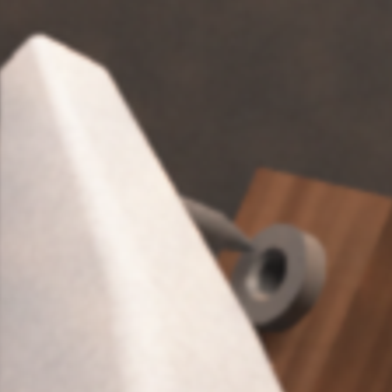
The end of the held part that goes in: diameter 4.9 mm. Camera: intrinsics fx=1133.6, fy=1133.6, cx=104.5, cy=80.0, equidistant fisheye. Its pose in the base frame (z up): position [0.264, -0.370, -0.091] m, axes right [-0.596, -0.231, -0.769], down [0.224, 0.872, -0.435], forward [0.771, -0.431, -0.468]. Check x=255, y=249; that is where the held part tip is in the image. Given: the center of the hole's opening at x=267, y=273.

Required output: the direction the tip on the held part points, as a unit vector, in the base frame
[-0.02, -0.05, -1.00]

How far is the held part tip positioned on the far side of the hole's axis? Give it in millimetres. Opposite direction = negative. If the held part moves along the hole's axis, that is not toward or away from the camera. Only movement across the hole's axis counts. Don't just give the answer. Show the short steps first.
Tip at x=255, y=249, hole at x=267, y=273
Gap along the axis ≈ 0.2 mm
Pushed straight in, it lands at x=256, y=250
Its miss has a component of 19.9 px away from the camera
Scale that way ≈ 4.83 px/mm
Offset = 19.9 / 4.83 = 4.1 mm
=> 4.1

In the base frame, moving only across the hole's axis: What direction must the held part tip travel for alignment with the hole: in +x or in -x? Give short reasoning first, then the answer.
Move down in the image ≈ 2.1 mm, along [0.41, 0.91, 0.00]
Move away from the camera ≈ -4.1 mm, along [0.91, -0.41, 0.00]
x: 2.1 × 0.41 + -4.1 × 0.91 = -2.9 mm
=> -x

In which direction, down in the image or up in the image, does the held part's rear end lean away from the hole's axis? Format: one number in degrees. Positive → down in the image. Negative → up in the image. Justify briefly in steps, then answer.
Tip at x=255, y=249
10 mm back along its center line: x=199, y=225
If it were straight, that would be at x=200, y=221
The difference has a component of 4.1 px down in the image
At about 7.89 px/mm, that's 4.1 / 7.89 = 0.5 mm
Its rear end leans asin(0.5 / 10) = 3° that way, so its tip points up in the image
=> 3

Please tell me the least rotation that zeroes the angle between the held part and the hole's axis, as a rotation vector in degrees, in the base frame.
[3, -1, 0]

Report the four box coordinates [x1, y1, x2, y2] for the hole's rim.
[252, 253, 282, 293]

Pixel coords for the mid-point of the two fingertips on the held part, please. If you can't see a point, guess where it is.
x=10, y=110

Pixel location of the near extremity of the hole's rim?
x=279, y=279

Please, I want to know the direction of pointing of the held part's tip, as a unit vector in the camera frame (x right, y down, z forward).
[0.79, 0.39, 0.47]

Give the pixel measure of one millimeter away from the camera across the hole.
4.9

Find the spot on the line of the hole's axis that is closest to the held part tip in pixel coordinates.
x=266, y=273
